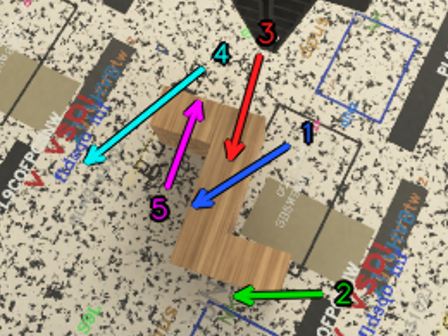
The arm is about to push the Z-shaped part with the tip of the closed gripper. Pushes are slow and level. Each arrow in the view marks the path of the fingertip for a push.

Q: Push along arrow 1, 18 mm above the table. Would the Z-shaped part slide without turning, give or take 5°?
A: No.
